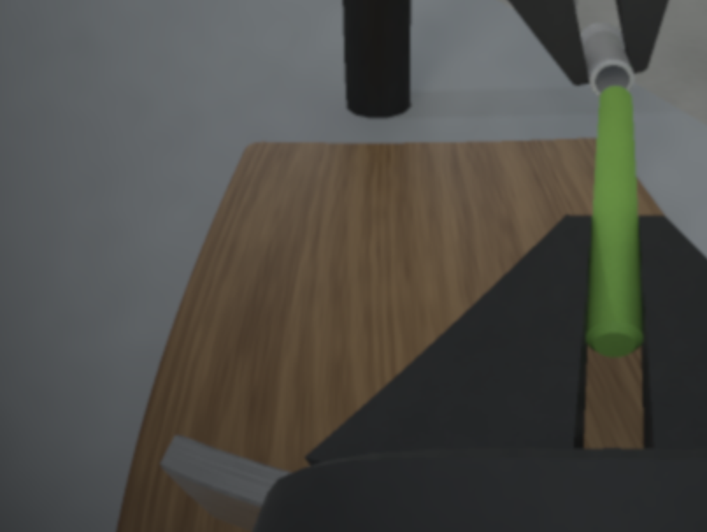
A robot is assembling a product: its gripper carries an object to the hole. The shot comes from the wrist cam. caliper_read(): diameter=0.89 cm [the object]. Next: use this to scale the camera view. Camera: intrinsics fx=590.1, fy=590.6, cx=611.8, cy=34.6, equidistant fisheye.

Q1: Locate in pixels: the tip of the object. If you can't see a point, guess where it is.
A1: [615, 98]
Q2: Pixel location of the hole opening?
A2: [612, 80]
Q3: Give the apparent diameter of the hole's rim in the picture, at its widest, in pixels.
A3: 35
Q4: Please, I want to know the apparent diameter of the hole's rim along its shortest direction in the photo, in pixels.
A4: 31
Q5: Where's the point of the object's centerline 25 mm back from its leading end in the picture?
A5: [615, 150]
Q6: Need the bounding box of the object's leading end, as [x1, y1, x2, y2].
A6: [603, 88, 627, 109]
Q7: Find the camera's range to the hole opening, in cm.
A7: 16.2 cm
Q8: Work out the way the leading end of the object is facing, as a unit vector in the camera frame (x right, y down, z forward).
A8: [0.01, -0.38, 0.93]
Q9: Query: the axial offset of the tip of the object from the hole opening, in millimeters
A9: 6.3
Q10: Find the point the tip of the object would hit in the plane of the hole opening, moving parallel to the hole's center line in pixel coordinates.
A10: [612, 87]
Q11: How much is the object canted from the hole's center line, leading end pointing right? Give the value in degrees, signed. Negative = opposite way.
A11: 8
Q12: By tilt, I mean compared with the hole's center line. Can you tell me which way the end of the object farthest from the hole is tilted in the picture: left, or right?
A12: Left
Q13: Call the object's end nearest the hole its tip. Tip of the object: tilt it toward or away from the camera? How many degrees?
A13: Toward, 4°
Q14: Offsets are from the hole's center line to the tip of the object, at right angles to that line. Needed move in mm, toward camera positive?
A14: 2.0 mm
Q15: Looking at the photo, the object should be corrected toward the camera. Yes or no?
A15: Yes
